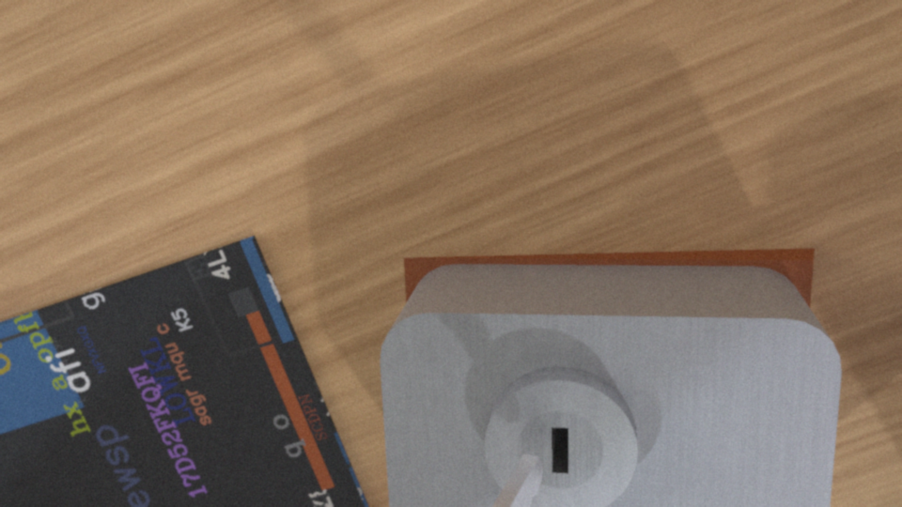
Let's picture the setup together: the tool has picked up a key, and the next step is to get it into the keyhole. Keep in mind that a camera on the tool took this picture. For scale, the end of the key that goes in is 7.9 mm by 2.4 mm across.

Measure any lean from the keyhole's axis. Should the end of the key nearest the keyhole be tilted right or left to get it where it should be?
left

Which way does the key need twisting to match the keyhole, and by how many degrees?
Counterclockwise, 3°

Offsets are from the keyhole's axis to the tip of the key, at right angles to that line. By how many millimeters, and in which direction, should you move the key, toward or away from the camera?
0.9 mm toward the camera

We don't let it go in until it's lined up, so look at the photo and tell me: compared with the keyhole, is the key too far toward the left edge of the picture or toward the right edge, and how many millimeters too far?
Toward the left edge, 3.6 mm

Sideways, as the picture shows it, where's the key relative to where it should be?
Too far left
